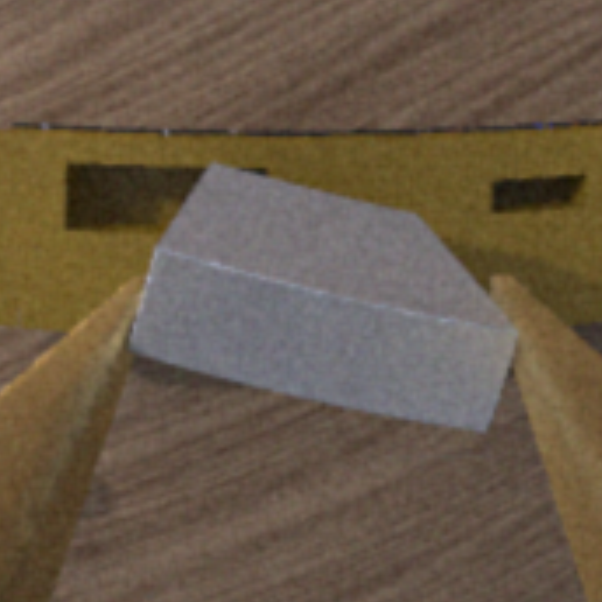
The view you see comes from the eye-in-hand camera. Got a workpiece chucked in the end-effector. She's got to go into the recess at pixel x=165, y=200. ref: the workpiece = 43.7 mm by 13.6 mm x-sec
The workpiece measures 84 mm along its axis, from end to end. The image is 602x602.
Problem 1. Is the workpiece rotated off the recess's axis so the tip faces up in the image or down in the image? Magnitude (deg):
2 deg up
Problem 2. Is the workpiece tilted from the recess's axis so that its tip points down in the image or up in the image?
up
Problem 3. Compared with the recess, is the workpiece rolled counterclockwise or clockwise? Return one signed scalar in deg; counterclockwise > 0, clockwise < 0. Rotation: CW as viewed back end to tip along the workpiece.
-15
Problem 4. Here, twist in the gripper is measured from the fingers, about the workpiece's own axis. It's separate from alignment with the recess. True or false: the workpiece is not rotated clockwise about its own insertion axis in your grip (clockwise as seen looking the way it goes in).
False
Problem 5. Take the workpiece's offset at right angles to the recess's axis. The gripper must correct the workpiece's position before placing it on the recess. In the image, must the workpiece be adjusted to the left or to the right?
To the left
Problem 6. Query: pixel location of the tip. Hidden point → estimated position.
(306, 220)
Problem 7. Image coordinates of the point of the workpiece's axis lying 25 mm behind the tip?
(310, 245)
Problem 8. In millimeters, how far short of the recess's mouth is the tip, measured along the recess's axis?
Unclear from nearly end-on: about 15 to 37 mm. A side view would help.
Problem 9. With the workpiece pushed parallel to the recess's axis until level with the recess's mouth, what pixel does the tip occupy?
(304, 208)
